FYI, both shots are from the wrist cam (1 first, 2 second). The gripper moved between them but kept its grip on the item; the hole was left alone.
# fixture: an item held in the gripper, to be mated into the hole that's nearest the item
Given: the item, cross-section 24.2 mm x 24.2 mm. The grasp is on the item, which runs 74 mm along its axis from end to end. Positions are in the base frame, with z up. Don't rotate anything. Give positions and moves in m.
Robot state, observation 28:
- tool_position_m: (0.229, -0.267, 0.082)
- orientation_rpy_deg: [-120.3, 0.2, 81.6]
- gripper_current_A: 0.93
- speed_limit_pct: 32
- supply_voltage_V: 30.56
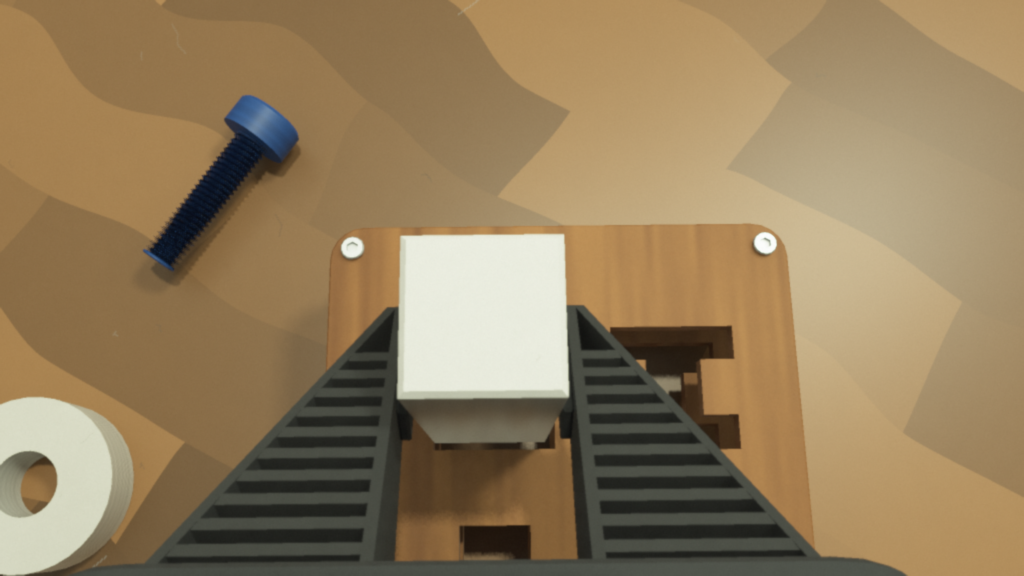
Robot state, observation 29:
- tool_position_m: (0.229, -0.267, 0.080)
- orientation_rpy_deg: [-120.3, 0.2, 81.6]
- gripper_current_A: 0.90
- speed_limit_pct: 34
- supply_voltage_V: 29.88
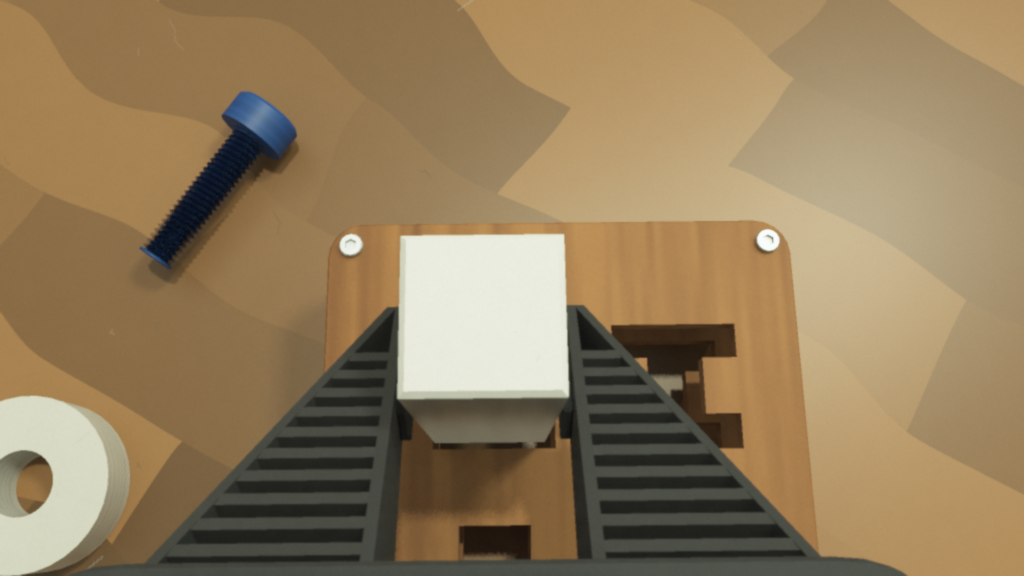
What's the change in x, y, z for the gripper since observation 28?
(0.000, 0.000, -0.002)

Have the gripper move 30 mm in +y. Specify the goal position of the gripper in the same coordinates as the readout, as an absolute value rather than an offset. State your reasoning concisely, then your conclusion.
Now at (0.229, -0.267, 0.080)
Move by (0.000, 0.030, 0.000)
x: 0.229 + 0.000 = 0.229
y: -0.267 + 0.030 = -0.237
z: 0.080 + 0.000 = 0.080
=> (0.229, -0.237, 0.080)

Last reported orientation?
[-120.3, 0.2, 81.6]
